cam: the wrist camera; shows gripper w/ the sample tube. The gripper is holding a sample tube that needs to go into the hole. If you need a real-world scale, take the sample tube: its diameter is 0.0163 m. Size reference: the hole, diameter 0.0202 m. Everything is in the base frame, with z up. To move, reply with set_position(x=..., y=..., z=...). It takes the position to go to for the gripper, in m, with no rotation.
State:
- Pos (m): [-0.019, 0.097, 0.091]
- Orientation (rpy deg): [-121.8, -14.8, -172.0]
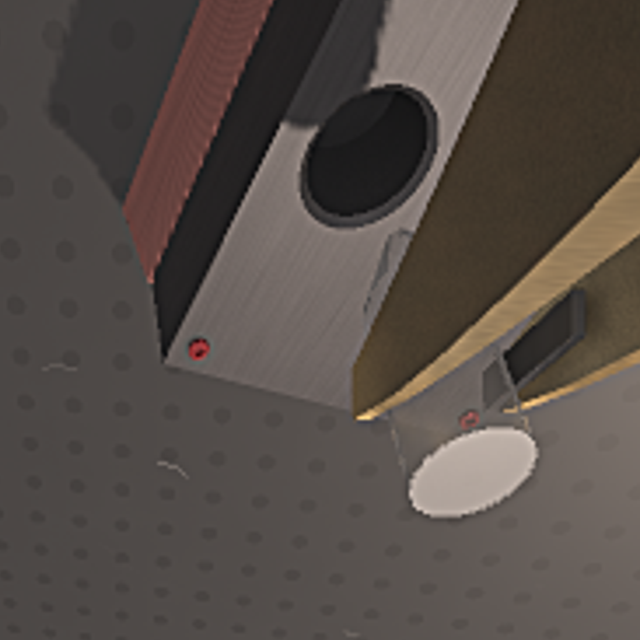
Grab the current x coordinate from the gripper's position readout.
-0.019
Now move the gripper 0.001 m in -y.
set_position(x=-0.019, y=0.096, z=0.091)
